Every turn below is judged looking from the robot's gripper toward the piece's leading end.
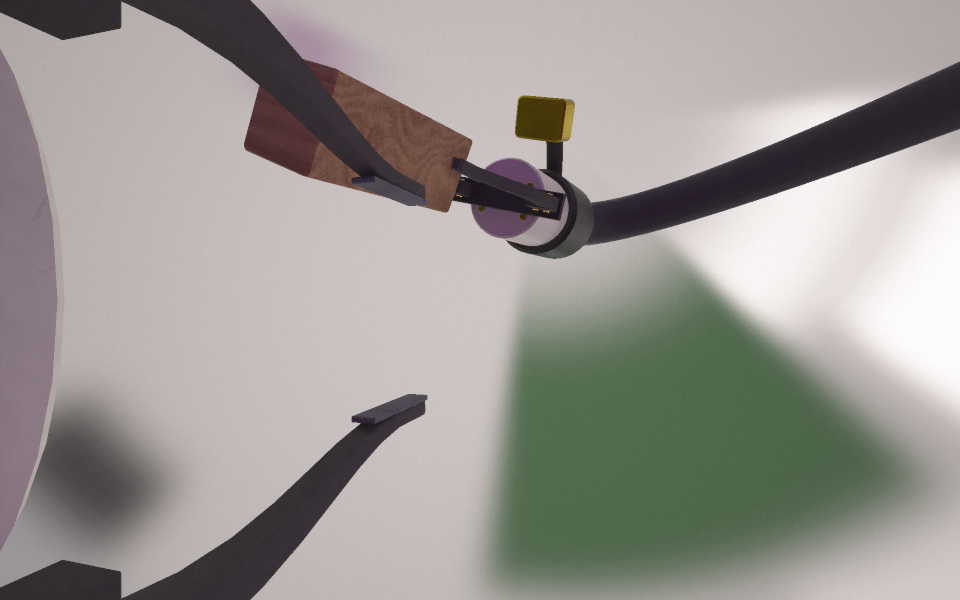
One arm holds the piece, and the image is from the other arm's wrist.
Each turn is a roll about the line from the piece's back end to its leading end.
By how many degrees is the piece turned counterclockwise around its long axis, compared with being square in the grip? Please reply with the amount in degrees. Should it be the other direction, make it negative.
+9
